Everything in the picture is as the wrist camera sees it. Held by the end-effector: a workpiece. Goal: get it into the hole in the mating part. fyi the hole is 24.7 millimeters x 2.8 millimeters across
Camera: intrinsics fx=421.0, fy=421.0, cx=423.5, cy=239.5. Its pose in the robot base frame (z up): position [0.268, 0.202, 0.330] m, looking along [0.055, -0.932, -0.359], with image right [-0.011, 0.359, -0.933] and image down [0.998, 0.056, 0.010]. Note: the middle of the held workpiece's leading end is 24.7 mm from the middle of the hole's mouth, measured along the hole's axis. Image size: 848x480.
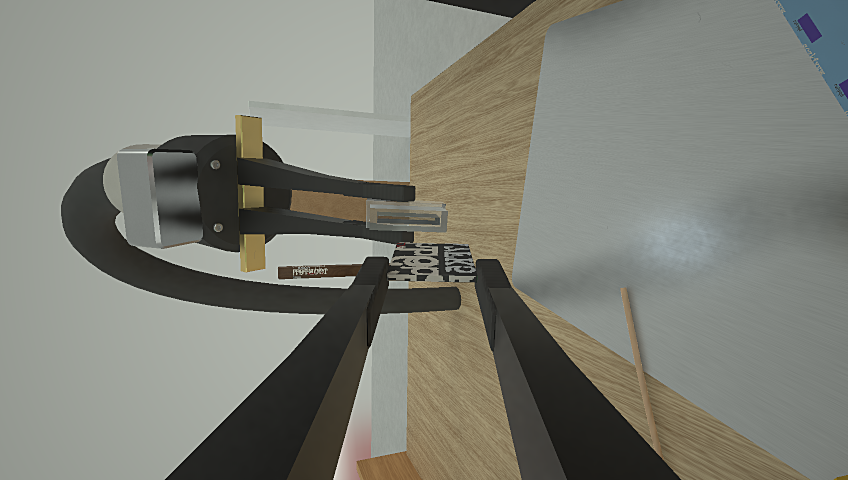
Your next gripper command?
Swing the workpiece's rear end 8 degrees right and 4 degrees up in the image, pivoting on its leading end. Roll it 3 degrees clockwise, as seen from its rear end. Shift the workpiece 6 mm left and 5 mm up in the image. Then guide it straight in.

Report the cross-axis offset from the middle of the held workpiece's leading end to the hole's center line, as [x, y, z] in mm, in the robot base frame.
[-5.0, -0.8, 5.9]

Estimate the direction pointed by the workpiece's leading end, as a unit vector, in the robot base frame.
[-0.20, -0.91, -0.37]

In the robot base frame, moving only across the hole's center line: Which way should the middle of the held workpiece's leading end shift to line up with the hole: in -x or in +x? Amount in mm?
-x, 5 mm

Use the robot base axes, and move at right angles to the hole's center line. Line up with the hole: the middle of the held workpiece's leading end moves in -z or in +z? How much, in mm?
+z, 6 mm
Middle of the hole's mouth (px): [409, 220]
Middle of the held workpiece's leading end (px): [432, 246]
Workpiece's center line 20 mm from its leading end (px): [432, 264]
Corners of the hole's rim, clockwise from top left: [377, 215], [440, 218], [439, 225], [377, 222]
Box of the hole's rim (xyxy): [377, 215, 440, 225]
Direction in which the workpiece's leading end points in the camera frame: [0.03, -0.25, 0.97]
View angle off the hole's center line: 10 degrees
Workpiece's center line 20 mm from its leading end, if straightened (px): [442, 259]
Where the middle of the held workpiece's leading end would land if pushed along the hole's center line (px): [423, 233]
